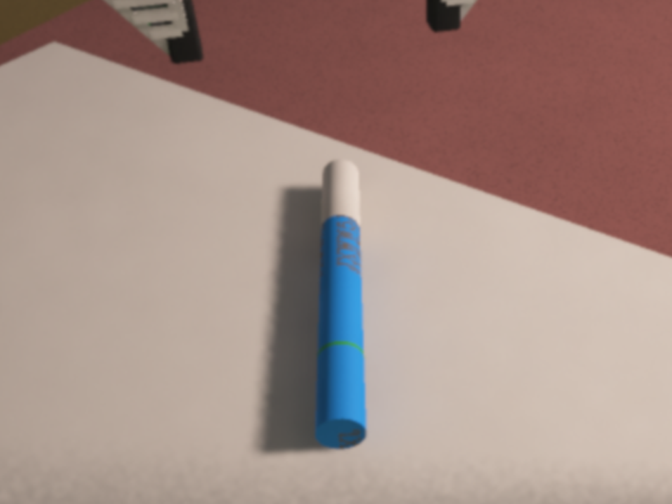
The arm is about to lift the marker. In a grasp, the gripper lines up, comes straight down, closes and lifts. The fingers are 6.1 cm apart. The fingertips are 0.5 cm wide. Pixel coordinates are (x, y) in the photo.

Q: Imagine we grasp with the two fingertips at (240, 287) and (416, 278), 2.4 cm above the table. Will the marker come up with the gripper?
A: No.
